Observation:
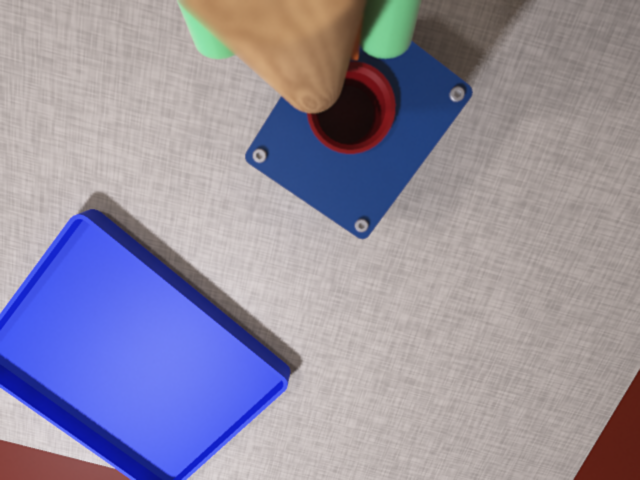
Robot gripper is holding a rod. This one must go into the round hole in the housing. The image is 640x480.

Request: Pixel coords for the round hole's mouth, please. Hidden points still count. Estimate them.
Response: (350, 108)
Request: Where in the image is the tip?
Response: (312, 80)
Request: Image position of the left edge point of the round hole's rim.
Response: (315, 108)
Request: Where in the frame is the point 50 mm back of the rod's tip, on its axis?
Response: (303, 52)
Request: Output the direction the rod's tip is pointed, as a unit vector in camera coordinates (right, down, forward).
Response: [0.02, -0.24, 0.97]
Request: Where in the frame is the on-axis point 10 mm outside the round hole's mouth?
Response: (352, 106)
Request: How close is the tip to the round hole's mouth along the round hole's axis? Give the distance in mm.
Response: Can't tell exactly from nearly end-on: about 0 to 17 mm. A side view would settle it.
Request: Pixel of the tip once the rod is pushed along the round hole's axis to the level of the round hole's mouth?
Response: (313, 85)
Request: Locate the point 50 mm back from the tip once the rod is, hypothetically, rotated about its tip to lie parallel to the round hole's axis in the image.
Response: (303, 52)
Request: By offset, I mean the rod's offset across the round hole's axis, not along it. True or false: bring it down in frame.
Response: True
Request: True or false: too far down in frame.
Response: False
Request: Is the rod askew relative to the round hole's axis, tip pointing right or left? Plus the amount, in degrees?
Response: 0°
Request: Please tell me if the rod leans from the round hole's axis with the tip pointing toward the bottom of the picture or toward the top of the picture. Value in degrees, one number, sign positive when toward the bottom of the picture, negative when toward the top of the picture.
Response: 0
